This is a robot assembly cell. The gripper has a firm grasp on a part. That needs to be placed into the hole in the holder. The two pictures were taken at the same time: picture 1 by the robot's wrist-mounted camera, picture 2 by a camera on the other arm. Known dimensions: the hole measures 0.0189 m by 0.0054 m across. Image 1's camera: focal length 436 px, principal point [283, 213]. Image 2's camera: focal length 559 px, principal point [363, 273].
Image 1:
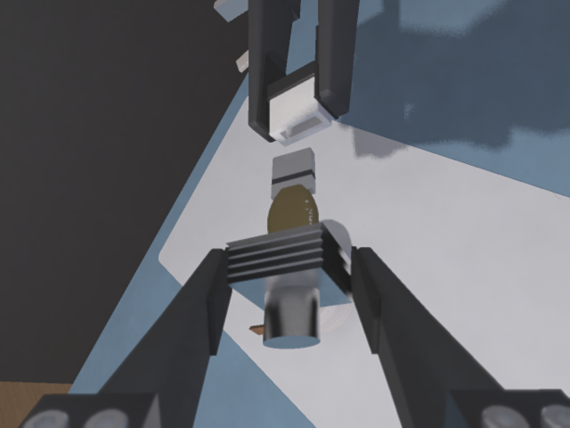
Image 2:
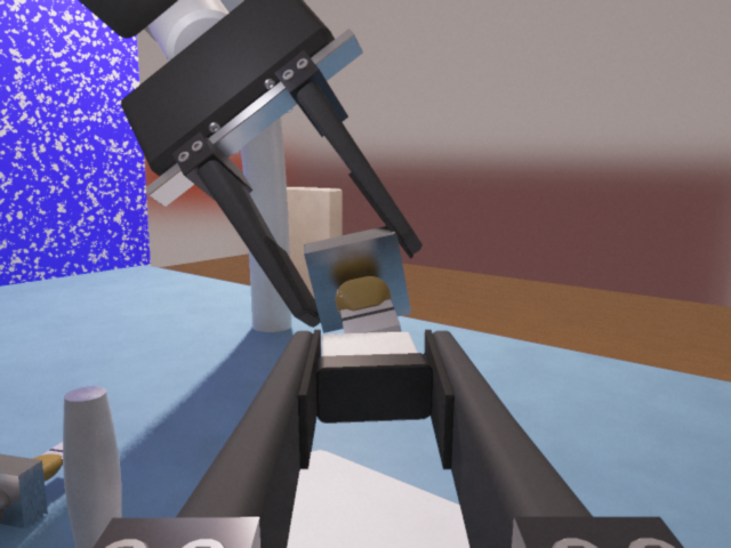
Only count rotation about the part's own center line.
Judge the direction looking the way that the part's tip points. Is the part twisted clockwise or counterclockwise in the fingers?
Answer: Counterclockwise
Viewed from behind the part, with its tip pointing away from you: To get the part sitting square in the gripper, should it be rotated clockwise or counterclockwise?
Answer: Clockwise
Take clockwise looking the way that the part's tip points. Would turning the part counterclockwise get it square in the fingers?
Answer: No
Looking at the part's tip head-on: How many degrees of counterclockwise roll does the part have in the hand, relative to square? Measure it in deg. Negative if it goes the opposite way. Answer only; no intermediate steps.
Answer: -25
